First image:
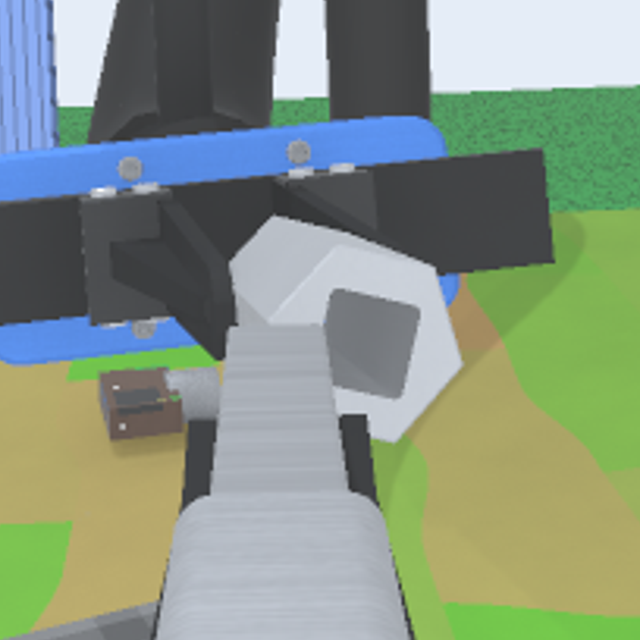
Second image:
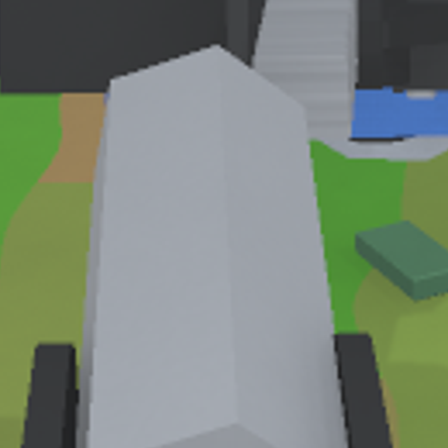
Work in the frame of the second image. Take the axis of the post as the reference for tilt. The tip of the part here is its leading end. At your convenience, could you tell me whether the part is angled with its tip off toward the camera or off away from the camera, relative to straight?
Toward
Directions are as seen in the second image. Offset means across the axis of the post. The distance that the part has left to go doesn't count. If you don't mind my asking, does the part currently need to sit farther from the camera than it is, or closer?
closer
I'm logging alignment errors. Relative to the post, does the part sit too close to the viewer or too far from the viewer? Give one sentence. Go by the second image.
It sits too far from the viewer.
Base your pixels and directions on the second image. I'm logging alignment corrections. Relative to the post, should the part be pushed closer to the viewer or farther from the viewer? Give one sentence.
It should be pushed closer to the viewer.
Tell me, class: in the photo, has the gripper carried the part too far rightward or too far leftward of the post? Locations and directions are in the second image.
It has carried it too far leftward.
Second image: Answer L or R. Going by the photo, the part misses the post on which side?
L
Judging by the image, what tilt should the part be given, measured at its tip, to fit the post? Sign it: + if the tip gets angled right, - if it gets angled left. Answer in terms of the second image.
9°
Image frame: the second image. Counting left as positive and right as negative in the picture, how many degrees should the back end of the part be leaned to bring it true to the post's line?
9°
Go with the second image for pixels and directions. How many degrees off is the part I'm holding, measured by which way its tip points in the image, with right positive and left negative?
-9°
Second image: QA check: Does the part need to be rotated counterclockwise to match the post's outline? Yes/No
No
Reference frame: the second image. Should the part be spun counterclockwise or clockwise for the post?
Clockwise
